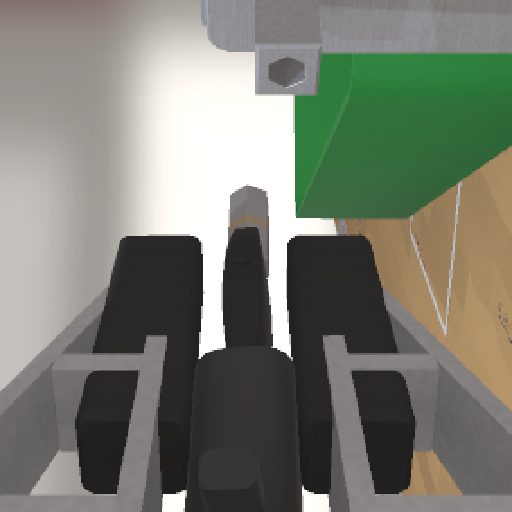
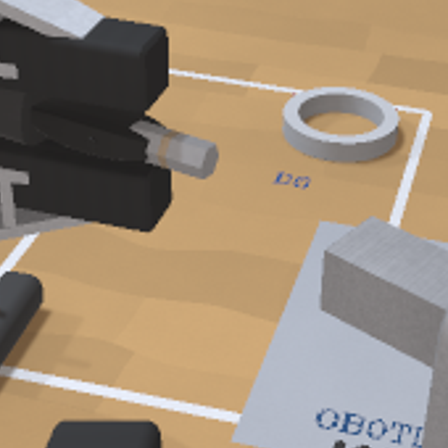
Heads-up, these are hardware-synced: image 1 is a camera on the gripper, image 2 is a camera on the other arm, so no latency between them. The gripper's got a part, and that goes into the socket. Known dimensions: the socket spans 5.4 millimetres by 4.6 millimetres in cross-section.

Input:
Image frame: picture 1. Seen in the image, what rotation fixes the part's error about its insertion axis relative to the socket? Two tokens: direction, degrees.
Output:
clockwise 7

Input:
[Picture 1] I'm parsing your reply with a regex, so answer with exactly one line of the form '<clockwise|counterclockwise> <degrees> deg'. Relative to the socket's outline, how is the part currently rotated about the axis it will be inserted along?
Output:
counterclockwise 7 deg

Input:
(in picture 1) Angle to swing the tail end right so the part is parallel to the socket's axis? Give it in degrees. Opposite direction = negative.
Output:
0

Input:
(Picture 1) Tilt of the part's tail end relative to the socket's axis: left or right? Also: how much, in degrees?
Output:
0 degrees

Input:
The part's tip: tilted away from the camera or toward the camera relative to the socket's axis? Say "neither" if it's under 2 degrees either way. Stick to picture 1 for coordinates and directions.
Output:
away

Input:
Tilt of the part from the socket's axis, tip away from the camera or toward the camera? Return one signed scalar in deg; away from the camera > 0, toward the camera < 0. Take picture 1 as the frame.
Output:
12

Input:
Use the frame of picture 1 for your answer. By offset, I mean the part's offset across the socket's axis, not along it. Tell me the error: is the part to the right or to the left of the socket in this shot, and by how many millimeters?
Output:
To the left, 4.8 millimeters

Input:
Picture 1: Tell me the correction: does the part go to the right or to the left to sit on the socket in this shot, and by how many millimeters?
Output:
To the right, 4.8 millimeters
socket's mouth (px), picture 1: [287, 72]
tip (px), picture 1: [249, 199]
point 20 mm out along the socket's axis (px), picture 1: [292, 199]
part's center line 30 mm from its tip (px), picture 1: [246, 446]
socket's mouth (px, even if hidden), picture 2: [343, 261]
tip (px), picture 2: [210, 161]
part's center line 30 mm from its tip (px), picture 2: [4, 97]
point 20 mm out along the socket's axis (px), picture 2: [210, 195]
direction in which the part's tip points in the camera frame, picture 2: [0.91, 0.29, -0.31]
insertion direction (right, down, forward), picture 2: [0.80, 0.38, -0.46]
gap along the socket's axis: 20.1 mm
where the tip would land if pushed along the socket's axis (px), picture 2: [346, 226]
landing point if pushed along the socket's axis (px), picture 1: [249, 72]

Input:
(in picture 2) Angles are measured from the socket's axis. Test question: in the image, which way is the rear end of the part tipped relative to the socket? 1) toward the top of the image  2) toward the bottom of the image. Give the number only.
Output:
2

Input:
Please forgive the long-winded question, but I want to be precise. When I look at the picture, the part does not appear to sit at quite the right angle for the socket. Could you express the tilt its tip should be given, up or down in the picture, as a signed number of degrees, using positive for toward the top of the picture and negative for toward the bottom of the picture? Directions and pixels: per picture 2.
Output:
-7°
